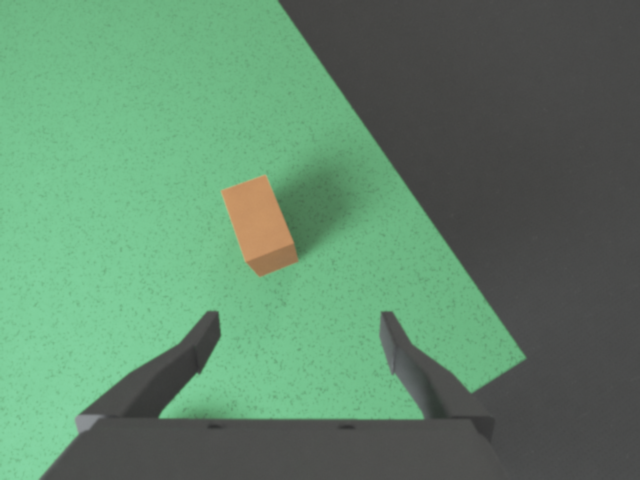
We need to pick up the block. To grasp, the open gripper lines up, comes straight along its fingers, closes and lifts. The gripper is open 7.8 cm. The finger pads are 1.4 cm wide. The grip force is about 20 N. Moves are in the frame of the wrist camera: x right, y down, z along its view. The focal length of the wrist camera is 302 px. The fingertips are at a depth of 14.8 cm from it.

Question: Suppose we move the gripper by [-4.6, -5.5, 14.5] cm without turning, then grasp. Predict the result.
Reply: It's held firmly, and lifts cleanly.

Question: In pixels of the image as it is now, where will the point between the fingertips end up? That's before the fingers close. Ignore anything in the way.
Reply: [262, 225]

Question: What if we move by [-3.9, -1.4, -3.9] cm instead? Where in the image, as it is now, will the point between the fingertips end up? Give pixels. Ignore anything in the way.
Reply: [185, 315]

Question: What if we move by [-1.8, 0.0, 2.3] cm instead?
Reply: [270, 312]
